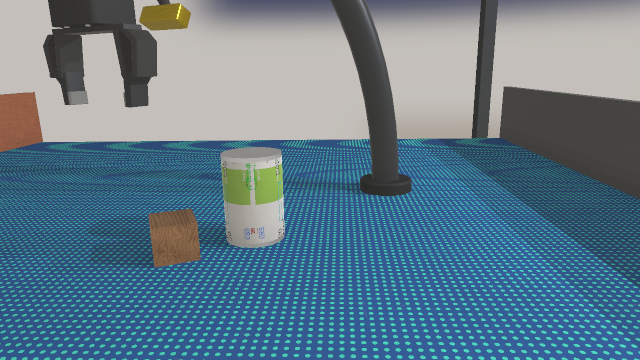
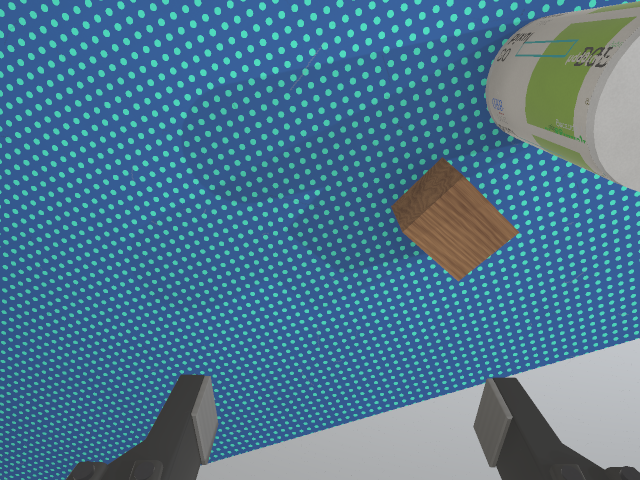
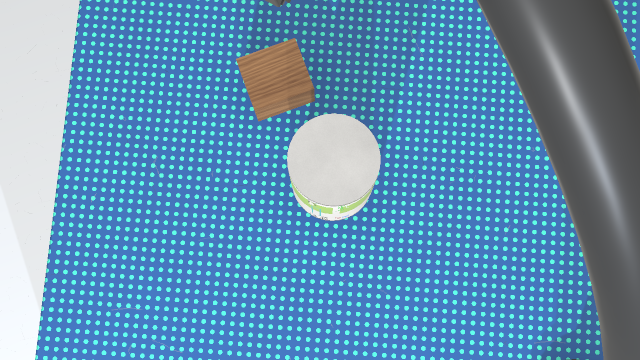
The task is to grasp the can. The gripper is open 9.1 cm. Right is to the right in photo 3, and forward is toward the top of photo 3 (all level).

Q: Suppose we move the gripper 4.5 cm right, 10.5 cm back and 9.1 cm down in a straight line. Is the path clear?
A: No.
